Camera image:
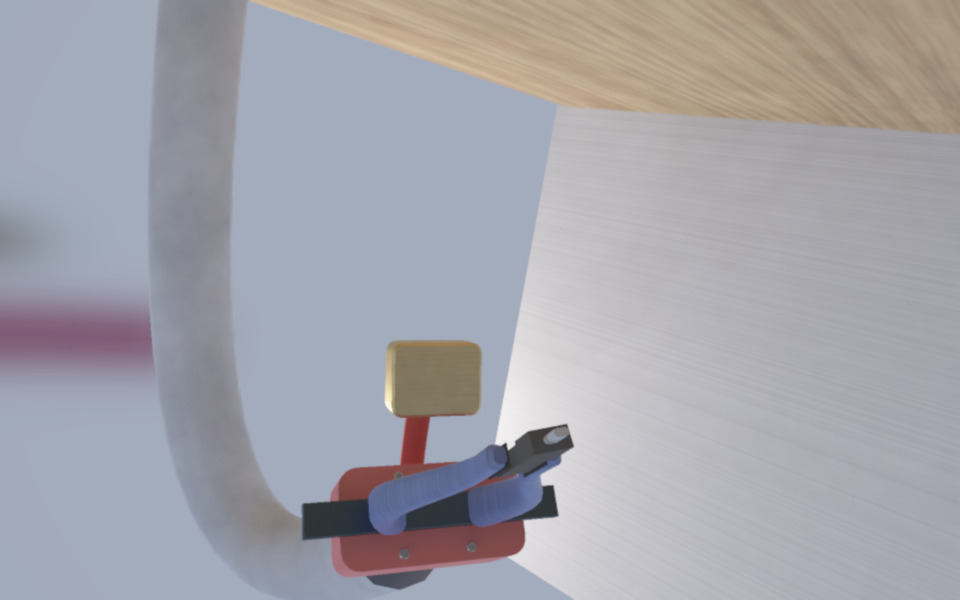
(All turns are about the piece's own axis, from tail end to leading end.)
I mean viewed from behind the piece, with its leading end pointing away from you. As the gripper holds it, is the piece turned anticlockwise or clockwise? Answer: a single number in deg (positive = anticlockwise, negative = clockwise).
-7
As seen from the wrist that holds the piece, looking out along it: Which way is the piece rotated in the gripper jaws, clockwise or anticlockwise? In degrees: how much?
7 deg clockwise
